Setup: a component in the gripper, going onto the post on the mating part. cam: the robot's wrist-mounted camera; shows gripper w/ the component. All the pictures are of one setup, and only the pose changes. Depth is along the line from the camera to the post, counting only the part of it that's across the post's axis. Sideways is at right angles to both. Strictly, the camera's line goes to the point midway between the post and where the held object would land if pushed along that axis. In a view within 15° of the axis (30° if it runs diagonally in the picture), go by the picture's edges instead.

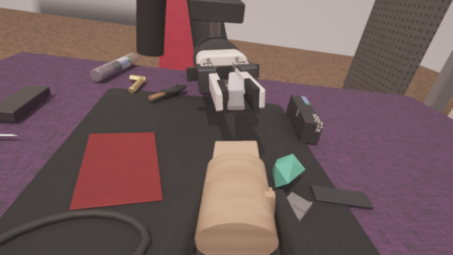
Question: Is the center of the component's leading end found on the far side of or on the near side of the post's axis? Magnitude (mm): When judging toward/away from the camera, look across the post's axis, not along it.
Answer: 0.0 mm

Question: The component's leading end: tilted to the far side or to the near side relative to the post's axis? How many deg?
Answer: 0°

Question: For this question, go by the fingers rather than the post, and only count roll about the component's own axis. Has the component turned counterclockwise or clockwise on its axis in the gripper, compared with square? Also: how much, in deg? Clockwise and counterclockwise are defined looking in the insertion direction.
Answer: 0°

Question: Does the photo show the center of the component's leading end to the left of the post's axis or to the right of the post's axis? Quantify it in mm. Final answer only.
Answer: 0.0 mm

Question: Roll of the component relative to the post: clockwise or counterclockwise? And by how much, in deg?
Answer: 0°

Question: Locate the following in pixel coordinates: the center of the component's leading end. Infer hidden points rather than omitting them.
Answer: (236, 150)

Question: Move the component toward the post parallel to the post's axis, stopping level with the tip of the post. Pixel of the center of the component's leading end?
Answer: (236, 107)

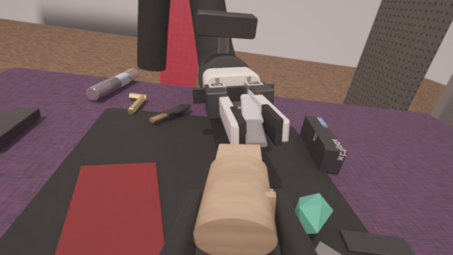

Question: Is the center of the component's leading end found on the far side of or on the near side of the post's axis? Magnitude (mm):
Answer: 7.5 mm to the near side

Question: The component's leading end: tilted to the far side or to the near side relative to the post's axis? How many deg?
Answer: 1° to the far side

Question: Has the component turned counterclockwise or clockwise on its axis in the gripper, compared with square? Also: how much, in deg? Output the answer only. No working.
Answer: 1° clockwise

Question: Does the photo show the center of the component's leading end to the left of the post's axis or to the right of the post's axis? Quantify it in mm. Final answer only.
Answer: 10.3 mm left

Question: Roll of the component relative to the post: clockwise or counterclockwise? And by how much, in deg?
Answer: 1° clockwise

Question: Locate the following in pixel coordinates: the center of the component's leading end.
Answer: (239, 153)

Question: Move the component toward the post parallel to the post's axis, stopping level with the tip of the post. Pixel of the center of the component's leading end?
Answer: (238, 135)

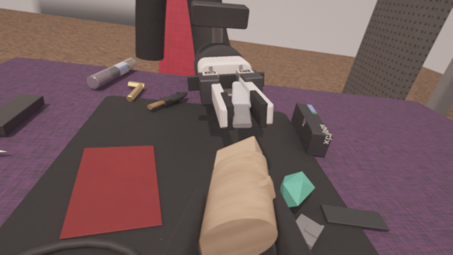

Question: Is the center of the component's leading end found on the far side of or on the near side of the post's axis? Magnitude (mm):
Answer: 4.9 mm to the near side

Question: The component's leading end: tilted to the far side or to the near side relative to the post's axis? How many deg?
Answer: 2° to the far side

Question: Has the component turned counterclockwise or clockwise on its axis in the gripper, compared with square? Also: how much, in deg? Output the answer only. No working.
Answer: 25° counterclockwise

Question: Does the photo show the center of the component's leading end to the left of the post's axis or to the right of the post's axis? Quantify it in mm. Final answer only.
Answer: 2.3 mm left

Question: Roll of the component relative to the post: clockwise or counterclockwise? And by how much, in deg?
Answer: 25° counterclockwise

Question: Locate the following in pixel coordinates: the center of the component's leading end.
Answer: (239, 152)

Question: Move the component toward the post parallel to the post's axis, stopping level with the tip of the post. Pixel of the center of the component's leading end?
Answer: (238, 119)

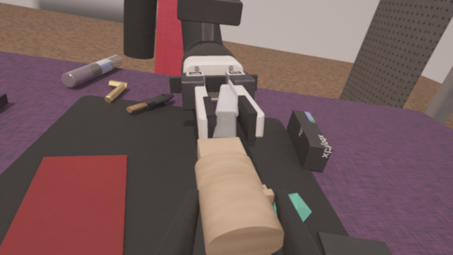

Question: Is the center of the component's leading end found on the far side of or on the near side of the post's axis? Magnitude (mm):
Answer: 0.6 mm to the near side

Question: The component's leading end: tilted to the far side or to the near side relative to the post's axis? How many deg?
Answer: 3° to the near side

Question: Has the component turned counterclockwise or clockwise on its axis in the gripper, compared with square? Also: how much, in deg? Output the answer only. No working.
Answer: 4° clockwise

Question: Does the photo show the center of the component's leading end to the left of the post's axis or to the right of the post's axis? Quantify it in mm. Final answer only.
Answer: 2.8 mm left

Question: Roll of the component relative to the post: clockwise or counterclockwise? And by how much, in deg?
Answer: 2° clockwise

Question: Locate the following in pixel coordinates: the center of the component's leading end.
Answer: (218, 147)

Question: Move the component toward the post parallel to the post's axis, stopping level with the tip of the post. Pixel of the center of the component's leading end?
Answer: (219, 138)

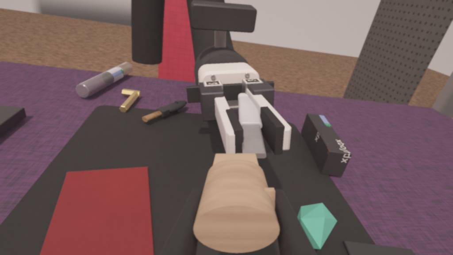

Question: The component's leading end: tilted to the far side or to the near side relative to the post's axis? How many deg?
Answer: 12° to the far side

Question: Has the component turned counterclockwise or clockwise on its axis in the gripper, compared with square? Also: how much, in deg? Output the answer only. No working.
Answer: 0°

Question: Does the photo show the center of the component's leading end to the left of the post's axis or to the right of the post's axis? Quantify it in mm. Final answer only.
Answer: 10.5 mm left

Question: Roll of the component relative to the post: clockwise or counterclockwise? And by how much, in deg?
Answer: 0°

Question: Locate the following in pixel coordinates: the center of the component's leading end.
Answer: (235, 163)

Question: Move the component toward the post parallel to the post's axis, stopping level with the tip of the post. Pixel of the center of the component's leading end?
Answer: (235, 156)

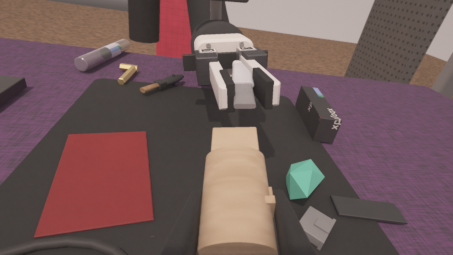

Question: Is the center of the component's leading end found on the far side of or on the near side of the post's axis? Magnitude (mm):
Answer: 4.2 mm to the far side

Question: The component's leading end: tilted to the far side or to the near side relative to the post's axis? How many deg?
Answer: 12° to the near side

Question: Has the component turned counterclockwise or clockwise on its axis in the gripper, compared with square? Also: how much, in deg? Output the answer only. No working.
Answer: 0°

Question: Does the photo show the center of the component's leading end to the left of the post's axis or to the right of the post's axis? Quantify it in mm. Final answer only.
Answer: 6.2 mm left

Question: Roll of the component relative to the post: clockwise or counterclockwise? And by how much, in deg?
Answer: 0°

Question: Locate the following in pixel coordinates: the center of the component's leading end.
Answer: (234, 135)

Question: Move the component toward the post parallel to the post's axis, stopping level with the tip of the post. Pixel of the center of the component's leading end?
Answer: (234, 113)

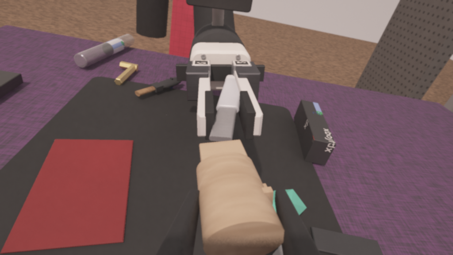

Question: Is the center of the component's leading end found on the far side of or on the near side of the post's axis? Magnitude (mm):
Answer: 1.4 mm to the near side

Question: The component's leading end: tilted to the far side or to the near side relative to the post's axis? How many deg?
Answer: 8° to the far side

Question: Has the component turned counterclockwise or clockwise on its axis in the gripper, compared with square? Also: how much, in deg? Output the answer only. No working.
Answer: 0°

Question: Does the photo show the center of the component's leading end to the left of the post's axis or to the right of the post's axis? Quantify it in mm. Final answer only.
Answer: 1.4 mm right

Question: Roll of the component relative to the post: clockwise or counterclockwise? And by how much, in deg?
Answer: 3° counterclockwise

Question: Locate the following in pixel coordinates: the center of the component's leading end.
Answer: (220, 150)

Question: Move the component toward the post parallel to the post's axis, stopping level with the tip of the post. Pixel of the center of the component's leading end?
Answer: (223, 137)

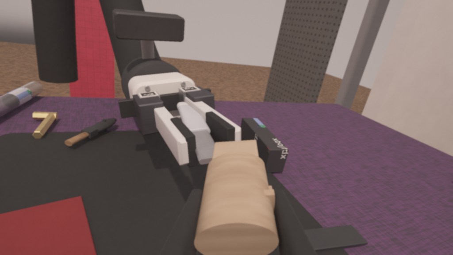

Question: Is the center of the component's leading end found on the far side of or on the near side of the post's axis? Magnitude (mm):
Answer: 0.5 mm to the near side

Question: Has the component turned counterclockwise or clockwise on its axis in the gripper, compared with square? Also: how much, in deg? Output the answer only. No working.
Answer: 4° counterclockwise

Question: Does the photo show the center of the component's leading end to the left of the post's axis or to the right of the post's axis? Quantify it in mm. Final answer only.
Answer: 13.9 mm right

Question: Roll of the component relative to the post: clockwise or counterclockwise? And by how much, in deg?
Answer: 4° counterclockwise

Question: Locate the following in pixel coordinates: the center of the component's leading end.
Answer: (236, 150)

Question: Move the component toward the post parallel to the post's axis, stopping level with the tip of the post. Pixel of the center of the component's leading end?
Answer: (233, 146)
